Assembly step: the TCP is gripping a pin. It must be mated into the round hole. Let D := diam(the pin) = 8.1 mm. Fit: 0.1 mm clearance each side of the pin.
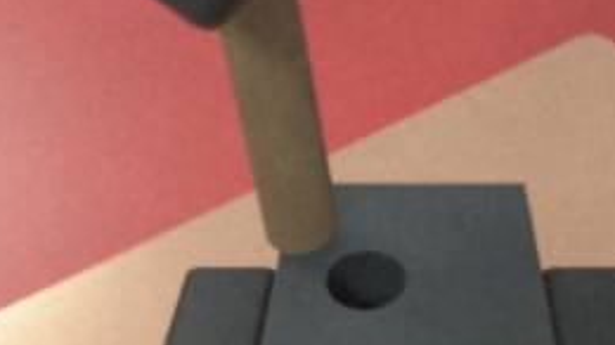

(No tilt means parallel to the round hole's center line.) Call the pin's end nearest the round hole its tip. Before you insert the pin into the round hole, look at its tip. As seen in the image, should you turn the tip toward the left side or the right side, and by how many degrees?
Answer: The left side, 6 degrees
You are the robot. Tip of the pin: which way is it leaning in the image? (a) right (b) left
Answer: a
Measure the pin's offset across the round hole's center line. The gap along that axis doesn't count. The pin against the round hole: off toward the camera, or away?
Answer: away
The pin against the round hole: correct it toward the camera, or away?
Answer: toward the camera
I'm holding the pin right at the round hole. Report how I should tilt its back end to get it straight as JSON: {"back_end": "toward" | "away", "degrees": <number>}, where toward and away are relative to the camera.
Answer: {"back_end": "away", "degrees": 5}
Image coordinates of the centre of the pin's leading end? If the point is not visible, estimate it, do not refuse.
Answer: (302, 225)
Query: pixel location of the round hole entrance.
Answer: (366, 279)
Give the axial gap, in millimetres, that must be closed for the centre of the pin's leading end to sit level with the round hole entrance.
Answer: 1.3 mm
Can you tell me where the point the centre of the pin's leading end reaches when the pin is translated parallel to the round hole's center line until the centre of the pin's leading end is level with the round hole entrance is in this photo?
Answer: (302, 234)
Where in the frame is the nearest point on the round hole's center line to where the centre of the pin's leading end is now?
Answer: (366, 269)
